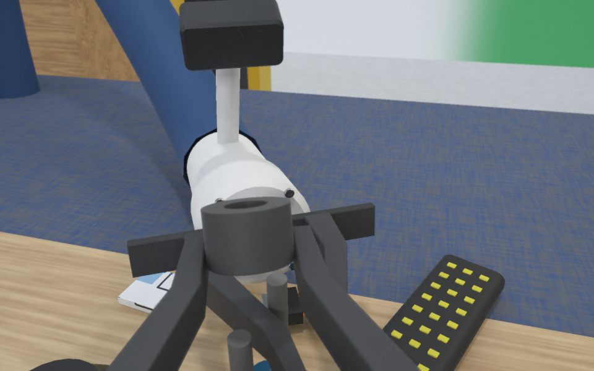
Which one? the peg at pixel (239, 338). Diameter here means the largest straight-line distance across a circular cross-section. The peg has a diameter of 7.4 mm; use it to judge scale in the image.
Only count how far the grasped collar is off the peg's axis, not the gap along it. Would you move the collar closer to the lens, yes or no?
Yes
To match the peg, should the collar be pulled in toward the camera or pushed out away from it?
Pulled in
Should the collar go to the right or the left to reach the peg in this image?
The left
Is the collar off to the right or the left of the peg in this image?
The right
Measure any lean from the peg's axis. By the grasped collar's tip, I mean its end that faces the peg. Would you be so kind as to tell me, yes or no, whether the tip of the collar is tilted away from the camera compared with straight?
No
